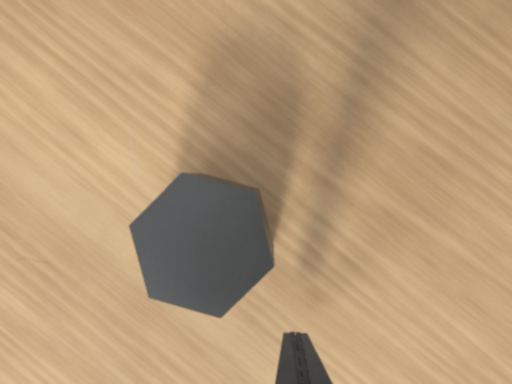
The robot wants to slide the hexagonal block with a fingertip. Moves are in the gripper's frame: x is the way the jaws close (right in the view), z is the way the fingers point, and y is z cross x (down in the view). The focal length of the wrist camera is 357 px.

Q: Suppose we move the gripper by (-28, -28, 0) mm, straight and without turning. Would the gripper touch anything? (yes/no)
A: yes
